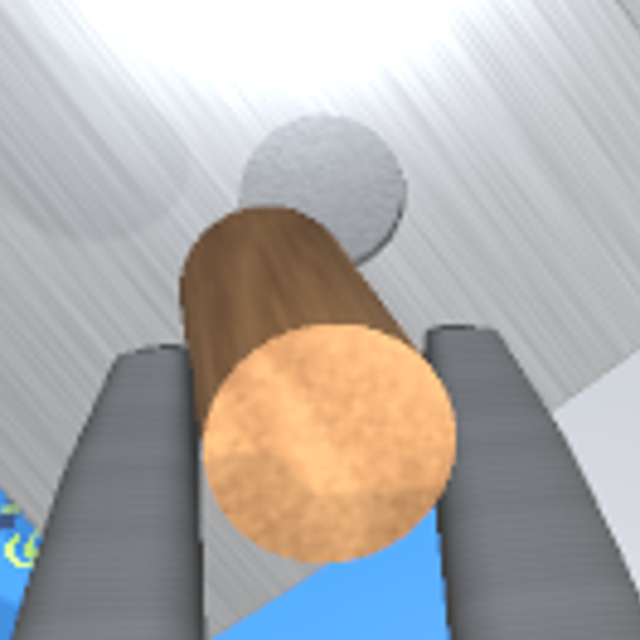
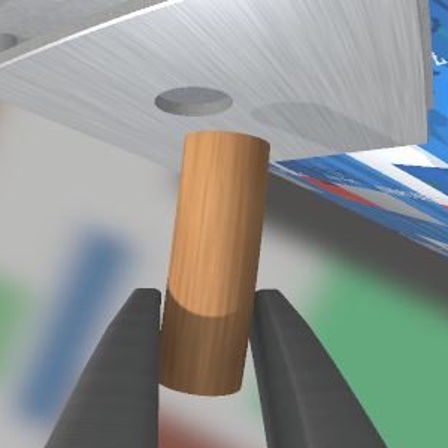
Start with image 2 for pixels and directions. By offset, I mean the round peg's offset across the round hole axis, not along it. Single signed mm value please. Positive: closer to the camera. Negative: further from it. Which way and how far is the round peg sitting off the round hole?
5.3
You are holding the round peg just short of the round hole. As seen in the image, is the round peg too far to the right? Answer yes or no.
Yes
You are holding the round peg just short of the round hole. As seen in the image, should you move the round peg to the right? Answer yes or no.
No
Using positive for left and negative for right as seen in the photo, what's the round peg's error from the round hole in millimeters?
-6.4 mm
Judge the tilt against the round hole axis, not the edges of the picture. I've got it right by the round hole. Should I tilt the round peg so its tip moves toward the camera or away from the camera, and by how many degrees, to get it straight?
Tip away from the camera, 3.8°
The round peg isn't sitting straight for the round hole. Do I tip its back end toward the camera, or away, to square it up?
Toward
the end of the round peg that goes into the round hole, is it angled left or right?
right
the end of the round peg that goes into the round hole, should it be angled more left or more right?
left
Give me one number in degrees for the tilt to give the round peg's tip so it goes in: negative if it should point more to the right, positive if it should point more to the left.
+6.1°
